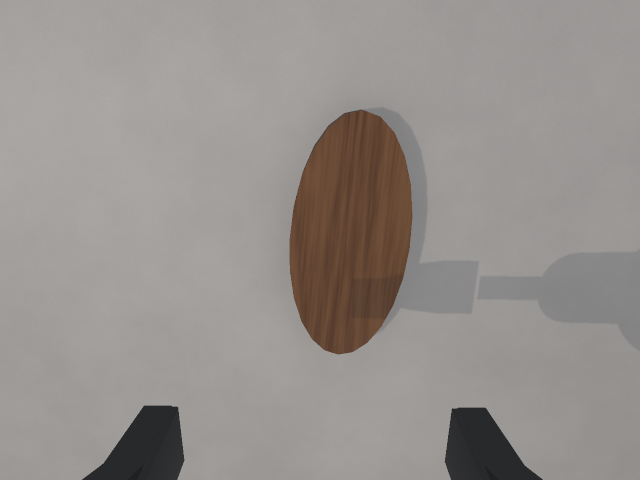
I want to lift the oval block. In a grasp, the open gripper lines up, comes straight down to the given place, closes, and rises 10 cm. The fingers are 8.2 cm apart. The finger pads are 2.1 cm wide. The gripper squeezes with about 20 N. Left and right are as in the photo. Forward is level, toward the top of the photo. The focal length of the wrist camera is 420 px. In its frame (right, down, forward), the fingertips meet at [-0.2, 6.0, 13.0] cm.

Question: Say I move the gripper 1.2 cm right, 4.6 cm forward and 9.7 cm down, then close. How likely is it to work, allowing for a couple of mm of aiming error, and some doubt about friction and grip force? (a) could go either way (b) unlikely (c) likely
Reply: c

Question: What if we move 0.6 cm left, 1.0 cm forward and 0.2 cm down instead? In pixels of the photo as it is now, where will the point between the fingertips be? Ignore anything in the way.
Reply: [294, 402]

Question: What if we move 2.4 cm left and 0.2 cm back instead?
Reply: [237, 438]

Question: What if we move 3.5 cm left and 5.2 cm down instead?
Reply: [233, 342]

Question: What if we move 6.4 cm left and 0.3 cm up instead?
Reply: [103, 442]
